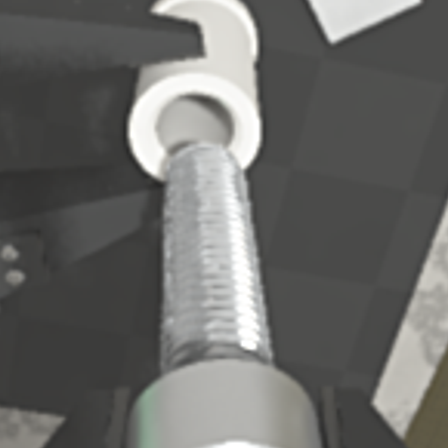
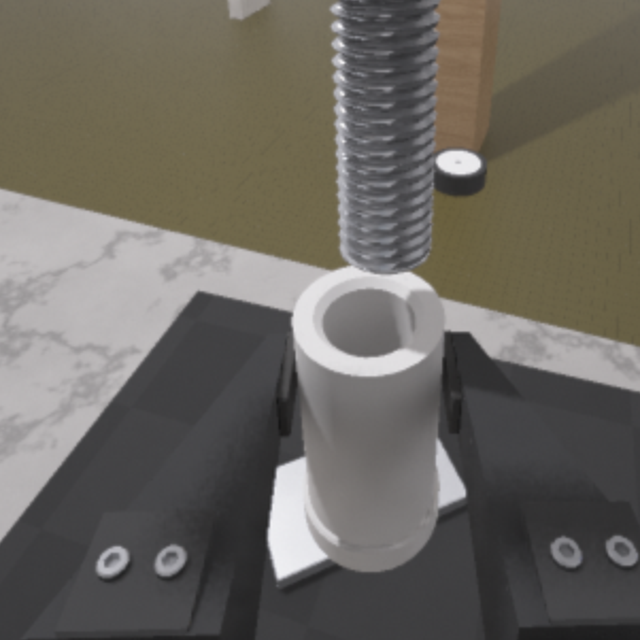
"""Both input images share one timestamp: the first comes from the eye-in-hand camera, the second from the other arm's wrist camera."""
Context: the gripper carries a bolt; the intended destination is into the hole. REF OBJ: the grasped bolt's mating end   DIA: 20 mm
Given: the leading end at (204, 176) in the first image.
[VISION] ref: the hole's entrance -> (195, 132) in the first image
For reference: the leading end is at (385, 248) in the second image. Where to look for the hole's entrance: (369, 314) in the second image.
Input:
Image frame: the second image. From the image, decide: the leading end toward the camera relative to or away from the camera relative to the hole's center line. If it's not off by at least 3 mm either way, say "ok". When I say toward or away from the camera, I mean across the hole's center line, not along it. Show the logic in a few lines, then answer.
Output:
The second image: leading end at (385, 248), hole at (369, 314)
The first image: leading end at (204, 176), hole at (195, 132)
Let g be the gap along the axis, d the offset away from the second image's camera, and s the offset to the right in the second image
s ≈ 3.8 mm
In the second image it looks 13.5 mm out along the axis: 0.72 g + 0.7 d - 0.01 s = 13.5
In the first image it looks 2.8 mm across the axis (right is positive): 0.99 d + 0.15 s = 2.8
Solving: g = 16.6 mm, d = 2.3 mm
So: ok
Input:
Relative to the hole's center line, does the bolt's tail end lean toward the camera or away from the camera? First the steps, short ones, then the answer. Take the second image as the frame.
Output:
If it were straight, the bolt would be seen about 52° from end-on
It's seen about 54° from end-on
Its tail end leans 54 - 52 = 2° away from the camera, so its leading end points toward the camera
So: Away
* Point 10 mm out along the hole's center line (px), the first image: (194, 150)
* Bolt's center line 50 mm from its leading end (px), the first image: (212, 301)
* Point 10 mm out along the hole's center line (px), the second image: (368, 279)
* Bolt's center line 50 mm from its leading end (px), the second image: (385, 20)
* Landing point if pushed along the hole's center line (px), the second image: (385, 306)
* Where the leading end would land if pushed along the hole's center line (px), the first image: (205, 144)
